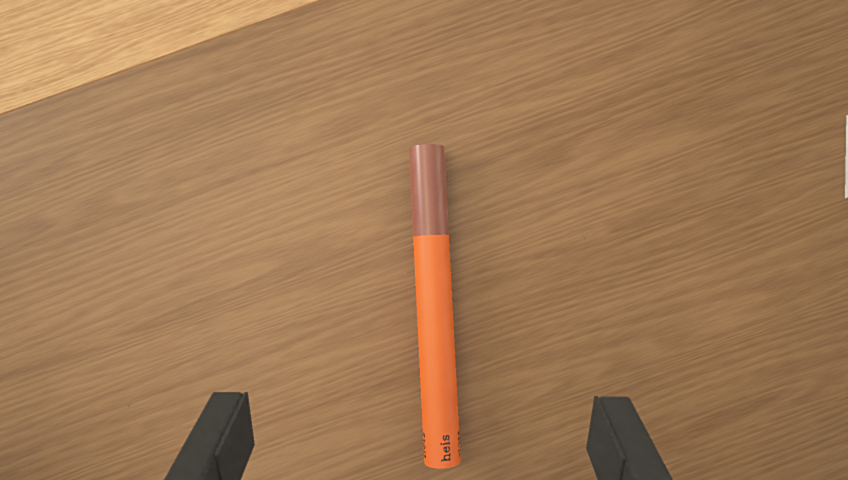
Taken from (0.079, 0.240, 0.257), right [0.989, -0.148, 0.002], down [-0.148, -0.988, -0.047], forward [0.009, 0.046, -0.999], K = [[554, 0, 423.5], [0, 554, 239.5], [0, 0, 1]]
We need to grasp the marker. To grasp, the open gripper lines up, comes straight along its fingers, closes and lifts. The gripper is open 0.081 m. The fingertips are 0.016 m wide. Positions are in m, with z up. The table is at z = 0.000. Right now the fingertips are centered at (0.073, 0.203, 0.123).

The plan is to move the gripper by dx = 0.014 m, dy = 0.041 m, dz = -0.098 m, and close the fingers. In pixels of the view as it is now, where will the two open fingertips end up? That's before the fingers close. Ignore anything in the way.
(343, 252) and (536, 254)

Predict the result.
The fingers miss it, and close on air.
